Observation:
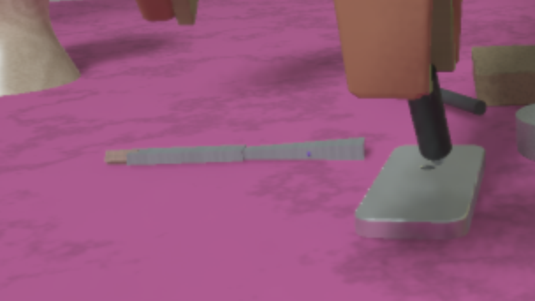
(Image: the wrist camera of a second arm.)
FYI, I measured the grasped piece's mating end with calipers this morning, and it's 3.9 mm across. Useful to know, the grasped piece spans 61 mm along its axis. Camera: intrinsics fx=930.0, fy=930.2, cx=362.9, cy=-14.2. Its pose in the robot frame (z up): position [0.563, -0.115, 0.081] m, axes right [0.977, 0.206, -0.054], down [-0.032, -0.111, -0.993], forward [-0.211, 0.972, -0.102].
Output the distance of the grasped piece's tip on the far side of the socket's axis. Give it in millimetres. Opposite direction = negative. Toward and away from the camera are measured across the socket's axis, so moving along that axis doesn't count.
-5

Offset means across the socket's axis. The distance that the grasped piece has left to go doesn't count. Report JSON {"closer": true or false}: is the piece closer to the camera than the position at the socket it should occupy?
{"closer": true}

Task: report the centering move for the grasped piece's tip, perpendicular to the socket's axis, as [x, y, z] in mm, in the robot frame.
[-3.6, 4.4, 0.0]

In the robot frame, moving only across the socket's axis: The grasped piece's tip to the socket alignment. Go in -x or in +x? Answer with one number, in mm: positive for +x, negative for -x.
-4

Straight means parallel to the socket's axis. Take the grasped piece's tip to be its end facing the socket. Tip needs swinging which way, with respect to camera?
Toward the camera.

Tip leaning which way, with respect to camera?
Away from the camera.
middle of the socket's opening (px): [427, 167]
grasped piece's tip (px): [438, 159]
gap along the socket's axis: 3 mm
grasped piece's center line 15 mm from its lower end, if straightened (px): [435, 105]
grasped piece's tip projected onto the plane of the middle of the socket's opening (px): [439, 172]
